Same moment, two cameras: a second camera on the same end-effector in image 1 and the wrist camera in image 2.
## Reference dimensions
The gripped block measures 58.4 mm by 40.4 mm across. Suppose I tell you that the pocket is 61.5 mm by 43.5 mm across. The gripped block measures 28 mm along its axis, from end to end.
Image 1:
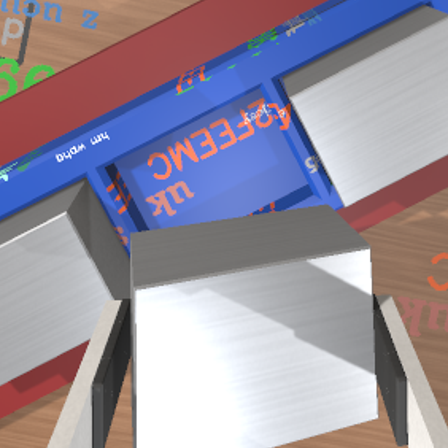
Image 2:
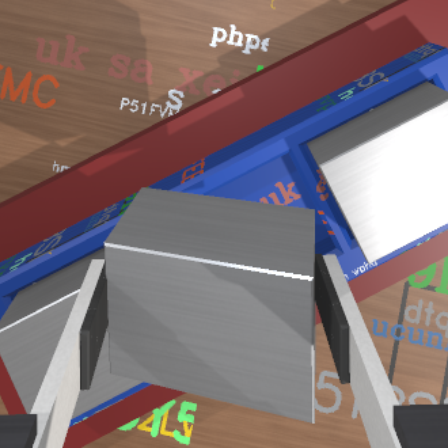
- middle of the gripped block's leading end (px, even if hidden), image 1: (235, 290)
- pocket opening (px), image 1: (209, 184)
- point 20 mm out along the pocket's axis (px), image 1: (206, 216)
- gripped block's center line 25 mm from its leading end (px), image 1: (259, 349)
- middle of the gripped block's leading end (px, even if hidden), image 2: (225, 254)
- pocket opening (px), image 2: (246, 237)
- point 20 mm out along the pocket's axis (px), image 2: (250, 269)
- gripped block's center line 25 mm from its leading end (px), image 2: (206, 321)
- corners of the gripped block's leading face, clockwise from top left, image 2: (144, 187), (313, 209), (314, 326), (148, 294)
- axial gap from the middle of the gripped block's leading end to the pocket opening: 33.8 mm
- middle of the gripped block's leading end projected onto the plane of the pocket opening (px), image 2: (224, 202)
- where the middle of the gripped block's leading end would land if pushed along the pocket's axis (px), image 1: (235, 222)

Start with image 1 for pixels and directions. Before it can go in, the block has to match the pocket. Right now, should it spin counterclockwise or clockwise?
counterclockwise

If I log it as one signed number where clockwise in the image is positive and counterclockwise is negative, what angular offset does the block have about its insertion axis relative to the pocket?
26°

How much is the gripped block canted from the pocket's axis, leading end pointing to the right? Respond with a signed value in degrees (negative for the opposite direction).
-13

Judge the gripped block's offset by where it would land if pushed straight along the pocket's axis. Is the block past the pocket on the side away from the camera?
Yes

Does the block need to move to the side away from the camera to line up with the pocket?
No

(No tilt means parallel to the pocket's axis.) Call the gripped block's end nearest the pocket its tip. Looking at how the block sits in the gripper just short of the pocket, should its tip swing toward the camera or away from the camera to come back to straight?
Its tip should swing 8° toward the camera.

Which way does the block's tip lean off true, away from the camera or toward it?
Away

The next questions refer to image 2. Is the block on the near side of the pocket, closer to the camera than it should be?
Yes
